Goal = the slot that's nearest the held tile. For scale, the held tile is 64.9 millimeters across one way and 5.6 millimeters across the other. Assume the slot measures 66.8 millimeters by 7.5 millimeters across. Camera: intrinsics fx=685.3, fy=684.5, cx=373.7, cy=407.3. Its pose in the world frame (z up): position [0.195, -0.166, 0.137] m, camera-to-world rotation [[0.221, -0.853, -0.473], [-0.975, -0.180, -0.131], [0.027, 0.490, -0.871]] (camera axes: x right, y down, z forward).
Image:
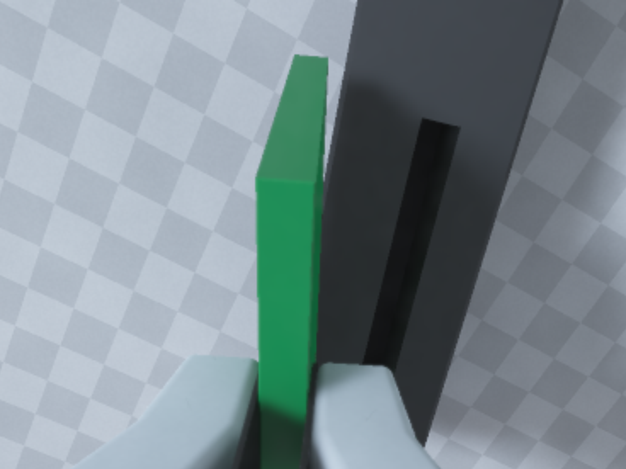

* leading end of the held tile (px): [306, 242]
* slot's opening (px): [398, 290]
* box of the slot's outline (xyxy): [348, 117, 460, 427]
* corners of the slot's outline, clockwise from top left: [421, 117], [460, 127], [380, 427], [348, 421]
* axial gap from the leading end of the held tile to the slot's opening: 6.3 mm
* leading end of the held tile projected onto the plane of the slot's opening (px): [308, 233]
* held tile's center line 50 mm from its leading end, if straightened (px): [282, 351]
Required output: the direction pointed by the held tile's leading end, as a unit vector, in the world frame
[0.13, 0.04, -0.99]
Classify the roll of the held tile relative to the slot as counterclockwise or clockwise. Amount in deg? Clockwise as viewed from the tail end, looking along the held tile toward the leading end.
counterclockwise, 8°
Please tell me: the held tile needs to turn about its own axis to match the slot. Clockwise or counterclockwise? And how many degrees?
clockwise, 8°
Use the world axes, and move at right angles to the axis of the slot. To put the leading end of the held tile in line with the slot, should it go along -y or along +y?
-y
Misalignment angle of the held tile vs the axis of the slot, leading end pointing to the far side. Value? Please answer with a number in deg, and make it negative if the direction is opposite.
-7
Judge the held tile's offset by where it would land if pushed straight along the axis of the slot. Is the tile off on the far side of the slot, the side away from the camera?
No
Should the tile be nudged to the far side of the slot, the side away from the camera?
Yes
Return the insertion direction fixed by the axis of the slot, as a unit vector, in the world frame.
[0.00, 0.00, -1.00]
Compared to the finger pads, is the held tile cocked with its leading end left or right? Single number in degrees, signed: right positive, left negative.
-1
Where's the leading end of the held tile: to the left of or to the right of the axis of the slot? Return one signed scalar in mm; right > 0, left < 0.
-18.5
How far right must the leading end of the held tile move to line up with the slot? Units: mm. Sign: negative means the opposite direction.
18.5
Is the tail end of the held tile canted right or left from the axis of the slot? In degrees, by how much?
right, 1°
